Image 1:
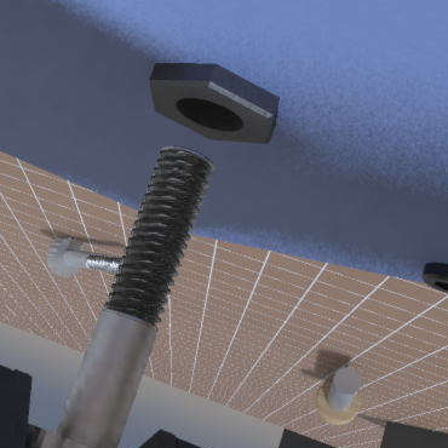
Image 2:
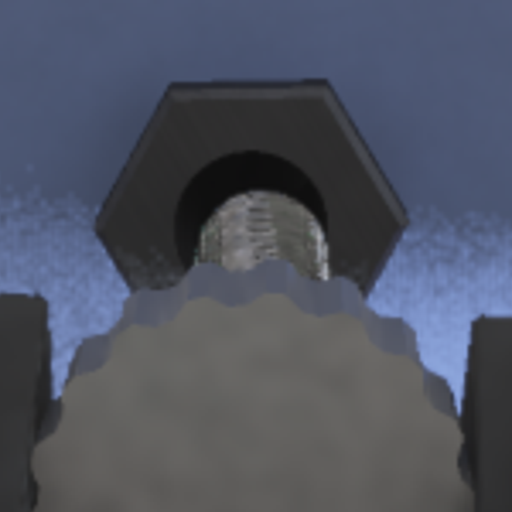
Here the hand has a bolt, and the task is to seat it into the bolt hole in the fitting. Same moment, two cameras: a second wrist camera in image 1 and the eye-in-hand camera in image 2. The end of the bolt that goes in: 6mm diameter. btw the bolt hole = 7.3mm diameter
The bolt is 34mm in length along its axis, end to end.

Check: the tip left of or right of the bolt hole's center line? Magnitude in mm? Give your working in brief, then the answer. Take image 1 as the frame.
Tip at x=188, y=157, bolt hole at x=209, y=115
Gap along the axis ≈ 5.2 mm
Pushed straight in, it lands at x=204, y=112
Its miss has a component of 5.5 px left
Scale that way ≈ 9.73 px/mm
Offset = 5.5 / 9.73 = 0.6 mm
Answer: Left, 0.6 mm

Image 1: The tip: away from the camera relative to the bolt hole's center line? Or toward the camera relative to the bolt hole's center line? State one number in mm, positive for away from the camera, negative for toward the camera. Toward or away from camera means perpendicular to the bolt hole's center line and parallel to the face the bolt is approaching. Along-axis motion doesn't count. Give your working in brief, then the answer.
Image 1: tip at x=188, y=157, bolt hole at x=209, y=115
Image 2: tip at x=262, y=254, bolt hole at x=250, y=228
Let g be the gap along the axis, d the offset away from image 1's camera, and s the offset to the right in image 1
s ≈ -0.6 mm
In image 1 it looks 4.8 mm out along the axis: 0.93 g + 0.37 d = 4.8
In image 2 it looks 1.1 mm out along the axis: 0.23 g - 0.87 d + 0.43 s = 1.1
Solving: g = 5.2 mm, d = -0.2 mm
Answer: -0.2

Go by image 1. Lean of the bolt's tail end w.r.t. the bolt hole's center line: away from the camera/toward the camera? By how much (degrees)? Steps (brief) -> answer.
If it were straight, the bolt would be seen about 71° from end-on
It's seen about 72° from end-on
Its tail end leans 72 - 71 = 1° away from the camera, so its tip points toward the camera
Answer: Away, 1°
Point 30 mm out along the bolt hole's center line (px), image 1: x=109, y=395
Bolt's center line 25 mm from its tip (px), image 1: x=102, y=395
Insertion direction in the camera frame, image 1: [0.35, -0.89, 0.28]
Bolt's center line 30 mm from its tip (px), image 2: x=252, y=475
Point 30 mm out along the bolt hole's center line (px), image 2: x=237, y=427
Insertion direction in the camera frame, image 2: [0.00, 0.00, 1.00]
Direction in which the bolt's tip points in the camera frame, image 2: [0.00, 0.00, 1.00]
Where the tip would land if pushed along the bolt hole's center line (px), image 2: x=263, y=227
